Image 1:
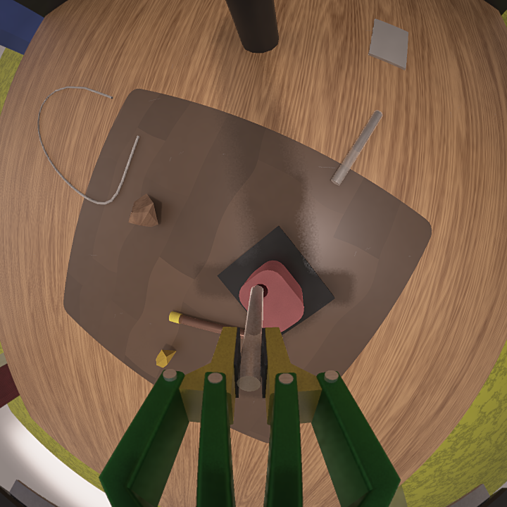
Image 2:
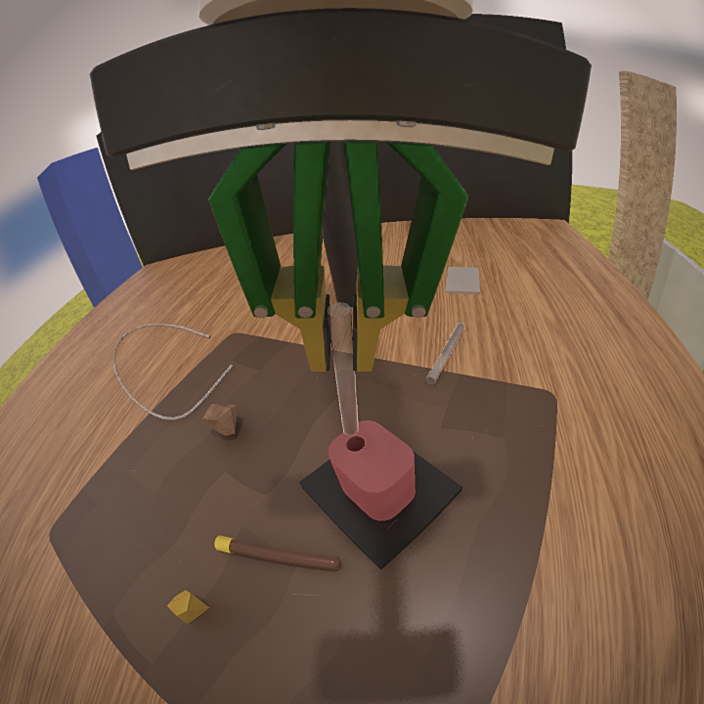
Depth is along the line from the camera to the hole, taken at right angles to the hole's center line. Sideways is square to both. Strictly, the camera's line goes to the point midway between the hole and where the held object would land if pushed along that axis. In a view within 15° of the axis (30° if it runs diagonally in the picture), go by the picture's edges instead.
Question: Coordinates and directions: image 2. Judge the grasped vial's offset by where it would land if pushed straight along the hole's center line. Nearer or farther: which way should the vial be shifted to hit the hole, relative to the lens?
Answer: Nearer

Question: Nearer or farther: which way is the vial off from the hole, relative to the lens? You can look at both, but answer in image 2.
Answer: Farther

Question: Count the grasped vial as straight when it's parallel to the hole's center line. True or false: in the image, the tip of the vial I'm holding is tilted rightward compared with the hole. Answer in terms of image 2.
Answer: False

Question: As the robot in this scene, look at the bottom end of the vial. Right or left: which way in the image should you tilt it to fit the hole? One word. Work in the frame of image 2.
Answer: right

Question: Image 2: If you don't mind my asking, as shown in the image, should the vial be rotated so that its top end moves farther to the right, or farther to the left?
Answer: Its top end should move 5° farther to the left.

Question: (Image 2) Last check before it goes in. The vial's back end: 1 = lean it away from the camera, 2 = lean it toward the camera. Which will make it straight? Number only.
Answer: 1

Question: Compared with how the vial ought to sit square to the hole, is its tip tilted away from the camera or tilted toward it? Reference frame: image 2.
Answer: Away from the camera
